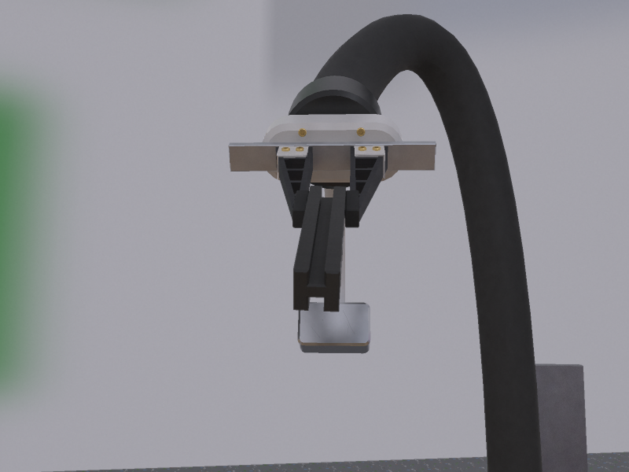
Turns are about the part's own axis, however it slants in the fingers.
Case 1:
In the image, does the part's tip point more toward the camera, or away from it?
Toward
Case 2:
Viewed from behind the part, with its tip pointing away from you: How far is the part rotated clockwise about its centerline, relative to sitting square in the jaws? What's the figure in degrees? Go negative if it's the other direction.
-2
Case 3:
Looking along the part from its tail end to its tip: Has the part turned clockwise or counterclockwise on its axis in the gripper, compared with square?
Counterclockwise
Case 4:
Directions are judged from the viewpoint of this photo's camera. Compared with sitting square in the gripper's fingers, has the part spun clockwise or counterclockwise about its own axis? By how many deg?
Clockwise, 2°
